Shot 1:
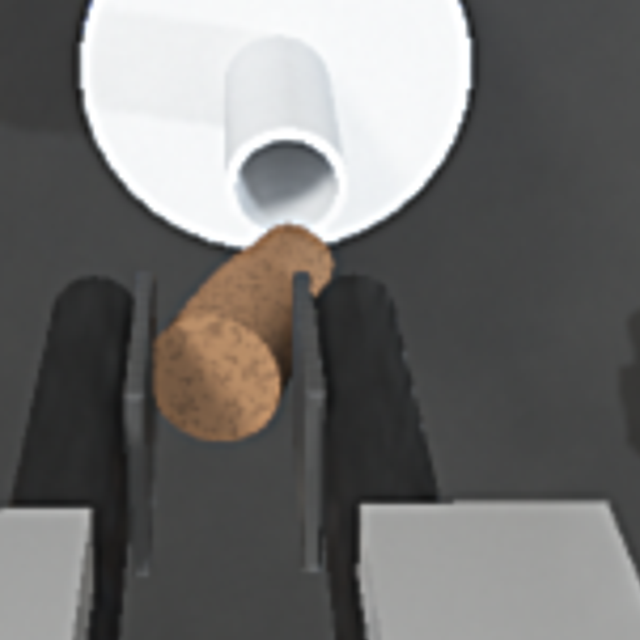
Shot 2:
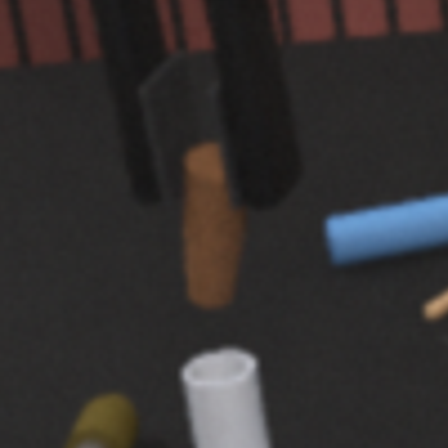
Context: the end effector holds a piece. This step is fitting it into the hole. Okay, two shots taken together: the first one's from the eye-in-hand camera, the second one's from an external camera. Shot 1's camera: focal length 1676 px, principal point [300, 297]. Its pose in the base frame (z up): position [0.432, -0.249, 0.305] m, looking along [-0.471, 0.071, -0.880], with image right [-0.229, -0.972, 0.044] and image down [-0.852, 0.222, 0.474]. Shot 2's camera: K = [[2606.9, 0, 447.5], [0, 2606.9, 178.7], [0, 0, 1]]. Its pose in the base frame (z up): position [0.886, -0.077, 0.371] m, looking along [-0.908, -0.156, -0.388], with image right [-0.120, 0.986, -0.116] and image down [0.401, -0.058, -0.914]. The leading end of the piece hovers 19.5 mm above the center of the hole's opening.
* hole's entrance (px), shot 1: [286, 186]
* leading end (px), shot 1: [291, 262]
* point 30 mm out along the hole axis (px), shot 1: [295, 285]
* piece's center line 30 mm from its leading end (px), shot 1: [232, 350]
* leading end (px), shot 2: [211, 293]
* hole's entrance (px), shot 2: [219, 368]
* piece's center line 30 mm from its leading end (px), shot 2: [216, 192]
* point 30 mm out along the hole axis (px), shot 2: [200, 257]
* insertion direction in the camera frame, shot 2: [0.12, 0.91, 0.39]
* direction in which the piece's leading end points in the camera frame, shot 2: [-0.10, 0.82, 0.56]
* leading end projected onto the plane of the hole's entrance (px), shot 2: [223, 364]
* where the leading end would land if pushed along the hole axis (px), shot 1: [286, 200]
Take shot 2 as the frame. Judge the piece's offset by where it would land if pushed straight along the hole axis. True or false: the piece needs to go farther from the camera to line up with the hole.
False
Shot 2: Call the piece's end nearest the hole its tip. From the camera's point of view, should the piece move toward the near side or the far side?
Toward the near side.
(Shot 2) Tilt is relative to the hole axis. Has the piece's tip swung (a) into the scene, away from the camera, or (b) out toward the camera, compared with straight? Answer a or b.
a
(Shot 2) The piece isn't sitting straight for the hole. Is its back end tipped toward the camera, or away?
Toward
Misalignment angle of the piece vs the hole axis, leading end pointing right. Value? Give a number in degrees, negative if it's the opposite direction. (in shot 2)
-10
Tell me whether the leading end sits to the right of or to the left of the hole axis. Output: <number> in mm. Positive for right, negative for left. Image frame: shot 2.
+1.0
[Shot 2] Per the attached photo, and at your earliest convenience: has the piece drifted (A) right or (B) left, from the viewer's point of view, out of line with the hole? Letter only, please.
A
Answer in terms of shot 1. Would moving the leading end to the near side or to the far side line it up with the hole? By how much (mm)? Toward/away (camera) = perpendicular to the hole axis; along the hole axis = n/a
near side, 2.1 mm
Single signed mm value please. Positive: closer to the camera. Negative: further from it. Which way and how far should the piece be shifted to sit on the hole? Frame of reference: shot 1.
2.1
